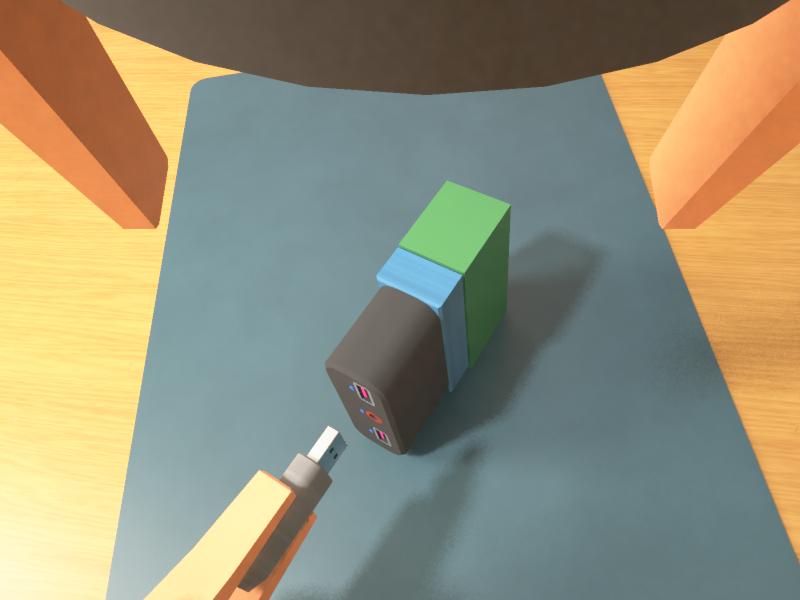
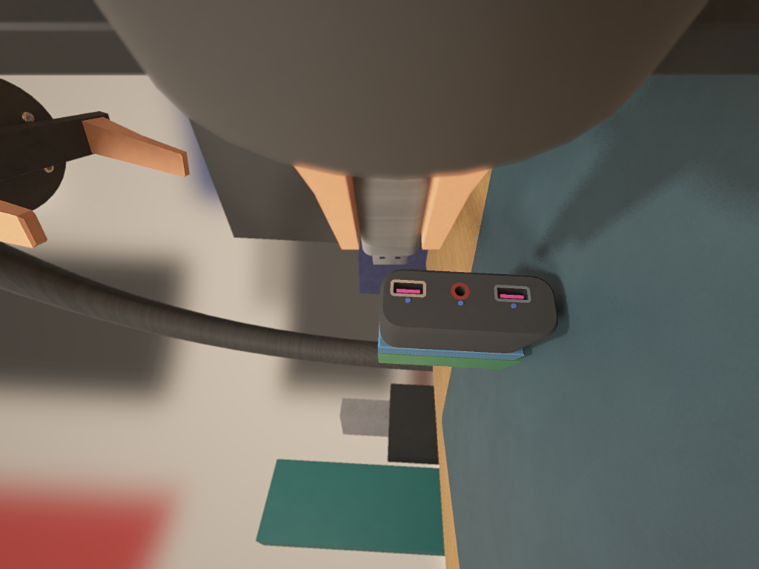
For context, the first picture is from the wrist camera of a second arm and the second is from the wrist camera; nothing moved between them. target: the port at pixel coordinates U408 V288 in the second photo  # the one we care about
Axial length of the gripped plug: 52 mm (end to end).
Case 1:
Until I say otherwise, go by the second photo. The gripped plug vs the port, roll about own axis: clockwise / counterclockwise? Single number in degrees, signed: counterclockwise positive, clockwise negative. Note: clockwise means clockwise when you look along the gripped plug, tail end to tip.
3
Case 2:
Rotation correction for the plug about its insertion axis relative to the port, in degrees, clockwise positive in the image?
+3
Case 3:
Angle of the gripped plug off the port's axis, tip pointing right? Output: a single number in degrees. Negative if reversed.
1
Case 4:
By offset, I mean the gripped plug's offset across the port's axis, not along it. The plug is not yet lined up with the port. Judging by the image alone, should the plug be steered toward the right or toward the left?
Toward the right
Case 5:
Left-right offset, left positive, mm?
8.4 mm
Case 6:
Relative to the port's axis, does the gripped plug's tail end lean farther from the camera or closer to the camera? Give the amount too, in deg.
0 degrees
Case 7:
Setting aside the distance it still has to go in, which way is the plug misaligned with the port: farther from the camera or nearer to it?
Farther
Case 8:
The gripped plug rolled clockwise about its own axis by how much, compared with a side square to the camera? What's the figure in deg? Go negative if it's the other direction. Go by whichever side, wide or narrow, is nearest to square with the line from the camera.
-1
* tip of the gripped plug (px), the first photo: (338, 435)
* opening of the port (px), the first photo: (364, 394)
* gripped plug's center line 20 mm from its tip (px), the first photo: (301, 488)
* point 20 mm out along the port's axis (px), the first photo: (331, 442)
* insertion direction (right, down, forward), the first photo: [0.53, -0.74, 0.40]
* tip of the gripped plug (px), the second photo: (389, 259)
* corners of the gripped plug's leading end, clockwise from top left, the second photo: (373, 253), (406, 253), (406, 264), (373, 264)
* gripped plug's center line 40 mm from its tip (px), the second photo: (391, 187)
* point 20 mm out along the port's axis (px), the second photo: (412, 268)
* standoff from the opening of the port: 18.4 mm
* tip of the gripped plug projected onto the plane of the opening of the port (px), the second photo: (389, 278)
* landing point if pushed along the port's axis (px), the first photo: (369, 390)
